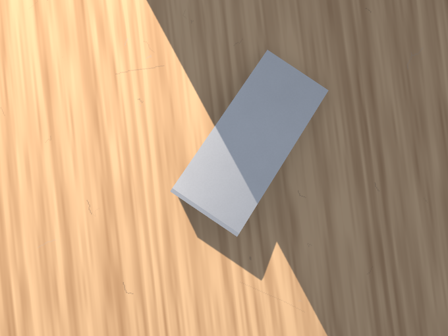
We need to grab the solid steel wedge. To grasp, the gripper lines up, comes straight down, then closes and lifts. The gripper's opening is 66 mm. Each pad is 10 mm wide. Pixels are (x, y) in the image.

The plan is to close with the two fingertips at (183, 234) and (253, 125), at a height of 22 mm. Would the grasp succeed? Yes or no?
No
